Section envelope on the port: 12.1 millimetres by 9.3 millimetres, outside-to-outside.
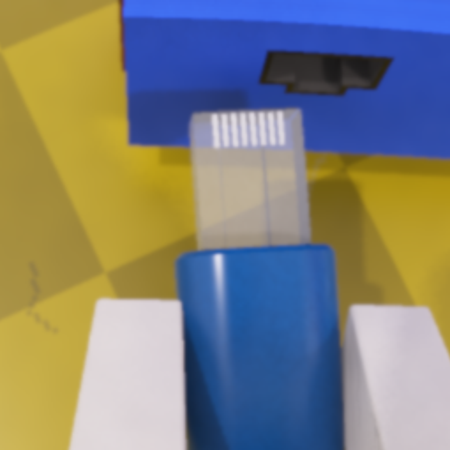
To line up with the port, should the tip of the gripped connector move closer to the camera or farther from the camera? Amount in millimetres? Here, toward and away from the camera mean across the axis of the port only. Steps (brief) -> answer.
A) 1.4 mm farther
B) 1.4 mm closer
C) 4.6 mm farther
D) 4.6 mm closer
Tip at [243, 115], port at [324, 70]
Gap along the axis ≈ 4.6 mm
Pushed straight in, it lands at [242, 77]
Its miss has a component of 5.5 px farther from the camera
Scale that way ≈ 3.81 px/mm
Offset = 5.5 / 3.81 = 1.4 mm
Answer: B
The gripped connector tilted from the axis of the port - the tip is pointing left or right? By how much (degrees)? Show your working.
Tip at [243, 115]
30 mm back along its center line: [261, 388]
If it were straight, that would be at [244, 388]
The difference has a component of 14.5 px right
At about 9.43 px/mm, that's 14.5 / 9.43 = 1.5 mm
Its tail end leans asin(1.5 / 30) = 3° that way, so its tip points left
Answer: Left, 3°
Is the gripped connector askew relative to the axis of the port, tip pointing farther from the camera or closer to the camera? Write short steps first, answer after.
If it were straight, the gripped connector would be seen about 67° from end-on
It's seen about 78° from end-on
Its tail end leans 78 - 67 = 11° farther from the camera, so its tip points closer to the camera
Answer: Closer
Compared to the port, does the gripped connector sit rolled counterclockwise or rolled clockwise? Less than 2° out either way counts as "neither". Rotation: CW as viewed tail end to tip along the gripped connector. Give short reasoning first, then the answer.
Across its tip, its midline runs from [190, 117] to [295, 113]
Matched to the port, that would run from [190, 117] to [295, 113]
So it's rolled about 0°
Answer: neither
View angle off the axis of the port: 65°
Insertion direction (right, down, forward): [0.02, -0.99, 0.13]
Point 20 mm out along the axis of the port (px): [331, 246]
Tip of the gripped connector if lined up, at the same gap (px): [326, 108]
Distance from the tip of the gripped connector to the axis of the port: 9.2 mm
